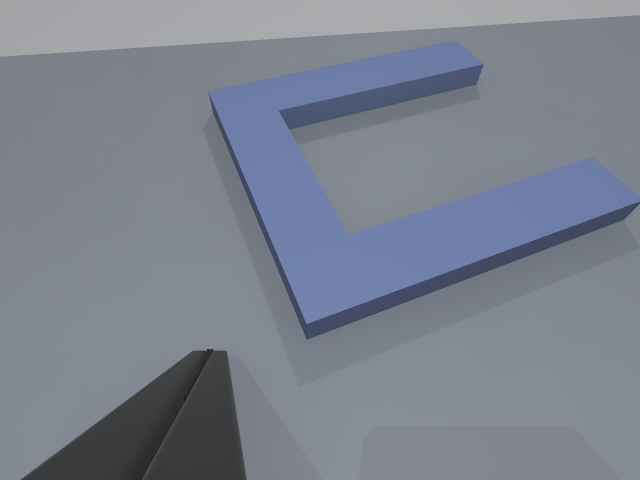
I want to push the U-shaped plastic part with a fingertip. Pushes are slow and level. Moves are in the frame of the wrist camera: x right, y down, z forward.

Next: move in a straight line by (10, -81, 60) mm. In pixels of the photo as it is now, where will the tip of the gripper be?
(265, 151)

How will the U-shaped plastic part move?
It slides, and turns clockwise by about 10° (seen from above).

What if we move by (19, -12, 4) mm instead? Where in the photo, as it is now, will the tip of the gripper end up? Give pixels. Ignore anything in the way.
(270, 320)

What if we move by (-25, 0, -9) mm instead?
(120, 367)

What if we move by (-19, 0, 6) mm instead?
(159, 353)
